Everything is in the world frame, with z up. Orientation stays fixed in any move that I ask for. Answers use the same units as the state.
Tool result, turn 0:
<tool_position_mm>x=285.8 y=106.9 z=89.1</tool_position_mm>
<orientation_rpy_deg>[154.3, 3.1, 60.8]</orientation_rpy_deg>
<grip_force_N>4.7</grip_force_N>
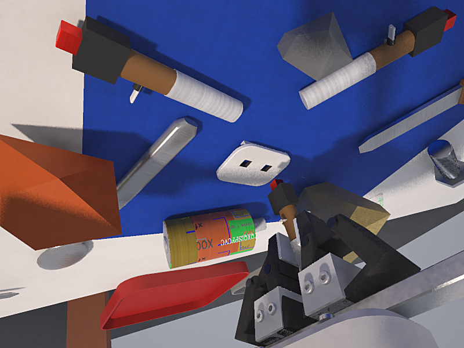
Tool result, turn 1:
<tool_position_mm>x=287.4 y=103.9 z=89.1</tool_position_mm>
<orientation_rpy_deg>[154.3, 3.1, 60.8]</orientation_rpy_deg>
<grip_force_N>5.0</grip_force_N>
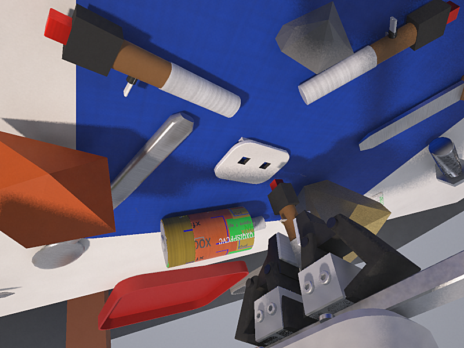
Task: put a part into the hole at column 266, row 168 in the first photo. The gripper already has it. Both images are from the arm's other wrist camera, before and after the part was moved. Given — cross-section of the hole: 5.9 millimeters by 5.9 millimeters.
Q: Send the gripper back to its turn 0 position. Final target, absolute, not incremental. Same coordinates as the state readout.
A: x=285.8 y=106.9 z=89.1
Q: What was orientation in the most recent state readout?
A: [154.3, 3.1, 60.8]
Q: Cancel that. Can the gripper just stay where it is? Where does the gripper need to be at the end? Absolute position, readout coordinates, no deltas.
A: x=287.4 y=103.9 z=89.1
